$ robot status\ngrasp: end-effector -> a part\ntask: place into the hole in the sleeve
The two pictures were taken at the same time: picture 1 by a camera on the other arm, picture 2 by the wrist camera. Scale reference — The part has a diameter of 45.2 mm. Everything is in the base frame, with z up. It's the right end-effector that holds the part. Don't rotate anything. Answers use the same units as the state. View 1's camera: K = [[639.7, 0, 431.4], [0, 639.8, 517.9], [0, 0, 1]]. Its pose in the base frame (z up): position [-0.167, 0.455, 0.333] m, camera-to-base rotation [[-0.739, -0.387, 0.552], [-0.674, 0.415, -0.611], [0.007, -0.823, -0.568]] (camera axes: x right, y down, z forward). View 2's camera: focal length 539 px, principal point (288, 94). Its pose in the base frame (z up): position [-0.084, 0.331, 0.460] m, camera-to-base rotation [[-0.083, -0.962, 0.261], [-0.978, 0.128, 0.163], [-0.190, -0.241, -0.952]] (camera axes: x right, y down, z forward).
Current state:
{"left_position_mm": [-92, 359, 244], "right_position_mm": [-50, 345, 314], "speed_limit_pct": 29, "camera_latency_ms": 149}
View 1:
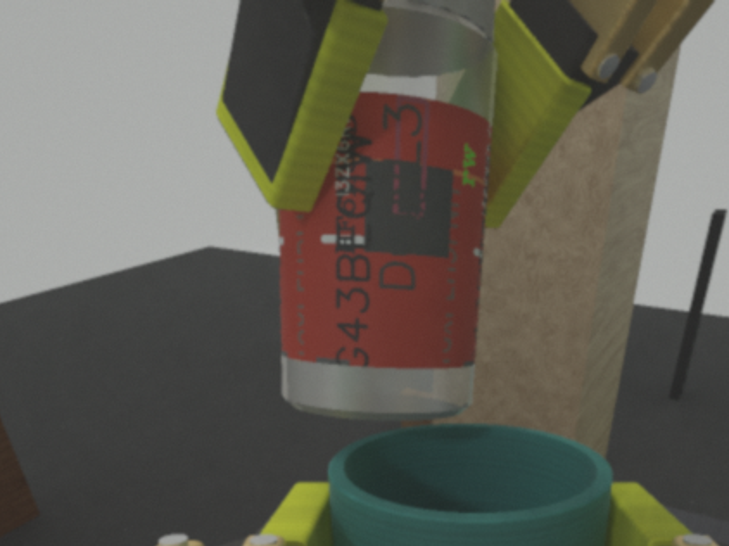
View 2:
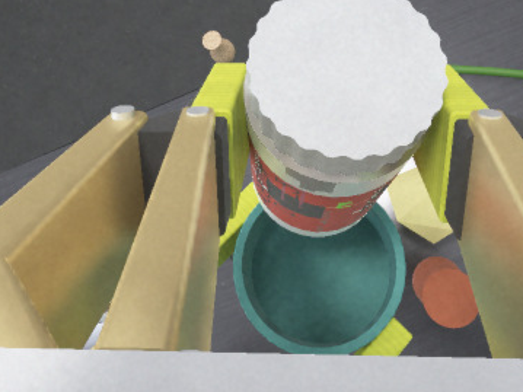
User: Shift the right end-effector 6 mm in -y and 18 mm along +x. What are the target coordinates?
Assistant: [-32, 339, 314]
